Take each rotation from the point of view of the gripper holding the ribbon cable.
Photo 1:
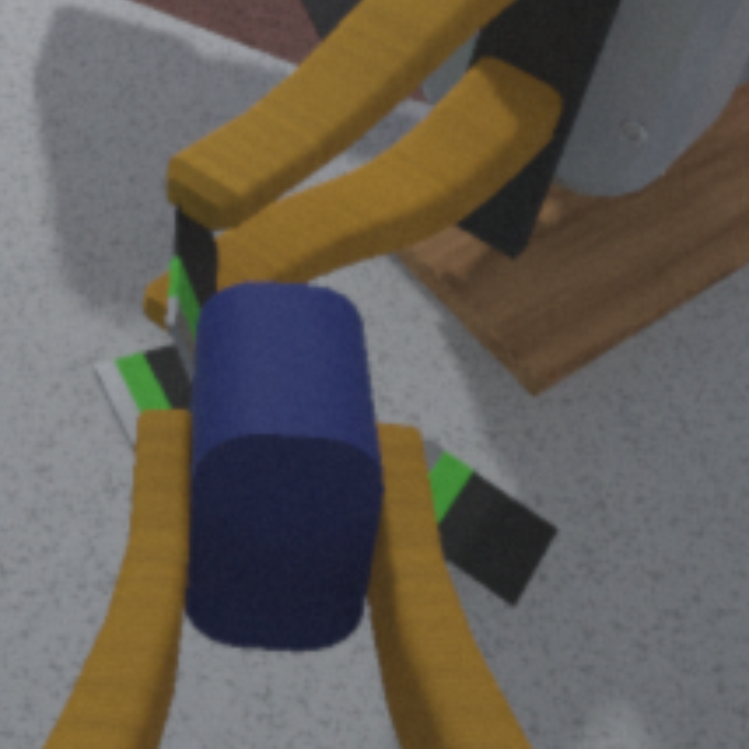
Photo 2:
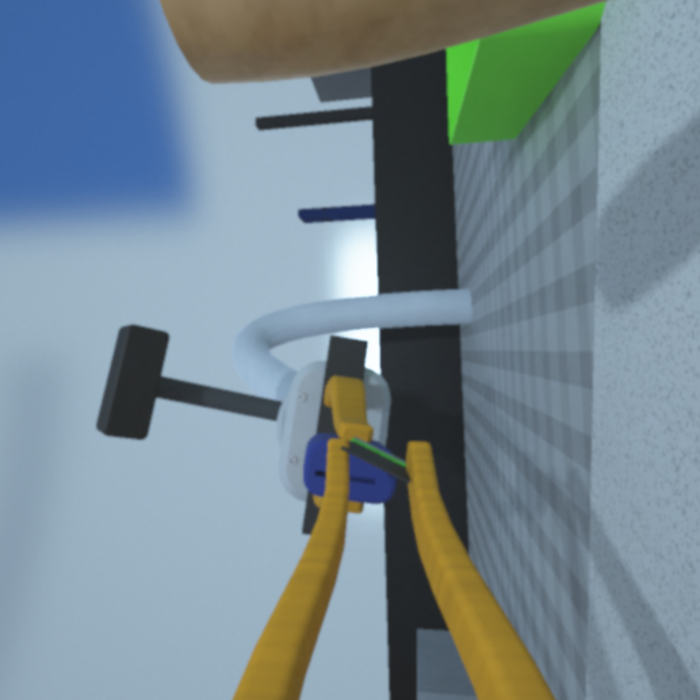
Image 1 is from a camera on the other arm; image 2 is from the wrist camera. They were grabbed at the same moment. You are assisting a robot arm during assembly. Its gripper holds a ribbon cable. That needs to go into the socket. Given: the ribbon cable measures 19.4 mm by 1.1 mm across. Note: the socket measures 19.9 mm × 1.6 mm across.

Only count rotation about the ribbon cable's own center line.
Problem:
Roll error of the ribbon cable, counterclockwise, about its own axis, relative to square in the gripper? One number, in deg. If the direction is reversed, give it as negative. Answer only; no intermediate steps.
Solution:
-23
